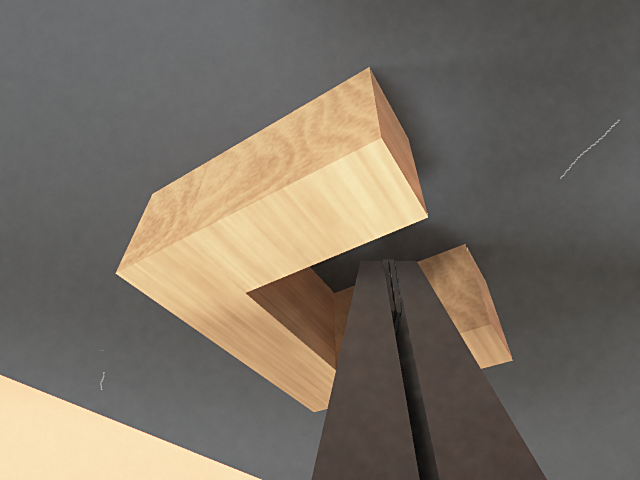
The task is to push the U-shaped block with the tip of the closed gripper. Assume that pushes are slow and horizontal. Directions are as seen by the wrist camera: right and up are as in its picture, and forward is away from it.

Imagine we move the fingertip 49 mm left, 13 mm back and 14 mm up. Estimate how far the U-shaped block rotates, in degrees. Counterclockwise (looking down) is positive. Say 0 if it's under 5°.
29

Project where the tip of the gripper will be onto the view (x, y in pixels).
[166, 215]

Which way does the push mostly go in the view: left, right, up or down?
left

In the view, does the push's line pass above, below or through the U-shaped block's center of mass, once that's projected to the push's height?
Above it

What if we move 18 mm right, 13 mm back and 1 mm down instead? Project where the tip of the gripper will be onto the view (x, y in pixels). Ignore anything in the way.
[479, 286]

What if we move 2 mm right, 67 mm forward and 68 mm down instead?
[363, 432]

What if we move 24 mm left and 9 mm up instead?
[284, 238]
